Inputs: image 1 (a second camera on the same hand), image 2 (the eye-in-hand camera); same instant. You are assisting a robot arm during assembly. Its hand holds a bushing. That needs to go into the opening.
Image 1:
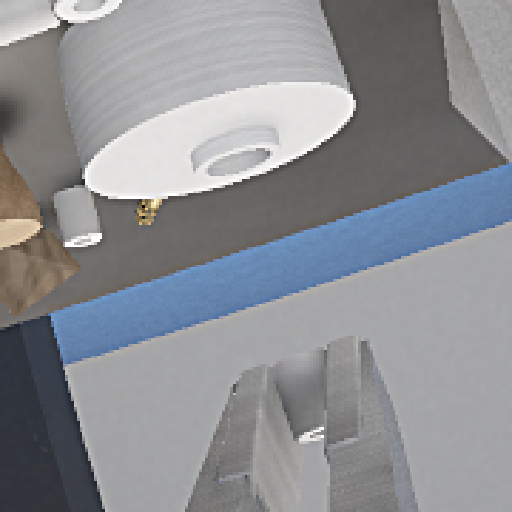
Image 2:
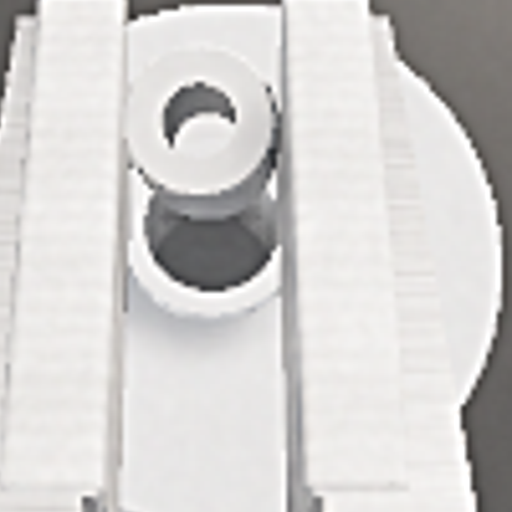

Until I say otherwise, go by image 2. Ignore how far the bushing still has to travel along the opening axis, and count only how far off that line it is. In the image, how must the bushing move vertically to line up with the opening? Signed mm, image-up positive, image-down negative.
+5 mm
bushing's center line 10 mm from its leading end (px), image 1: (316, 410)
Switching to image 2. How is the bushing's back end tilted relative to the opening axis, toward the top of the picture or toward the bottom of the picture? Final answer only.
down
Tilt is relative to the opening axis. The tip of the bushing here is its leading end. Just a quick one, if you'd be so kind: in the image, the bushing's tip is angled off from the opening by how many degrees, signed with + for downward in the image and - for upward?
-9°
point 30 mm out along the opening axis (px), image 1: (283, 305)
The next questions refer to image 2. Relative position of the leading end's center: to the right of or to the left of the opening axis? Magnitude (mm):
0 mm
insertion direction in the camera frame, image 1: [-0.31, -0.92, 0.26]
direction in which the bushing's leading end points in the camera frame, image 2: [0.05, 0.14, 0.99]
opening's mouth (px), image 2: (212, 225)
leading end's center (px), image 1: (299, 360)
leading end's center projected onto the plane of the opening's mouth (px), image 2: (207, 269)
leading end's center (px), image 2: (208, 147)
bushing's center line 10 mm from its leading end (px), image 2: (201, 129)
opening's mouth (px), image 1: (238, 162)
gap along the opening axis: 41 mm
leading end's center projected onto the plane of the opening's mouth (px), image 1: (235, 156)
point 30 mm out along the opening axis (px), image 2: (213, 136)
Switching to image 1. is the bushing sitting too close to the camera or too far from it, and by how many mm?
too close to the camera, 5 mm
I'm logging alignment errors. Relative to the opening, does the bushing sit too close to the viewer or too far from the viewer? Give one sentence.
It sits too close to the viewer.
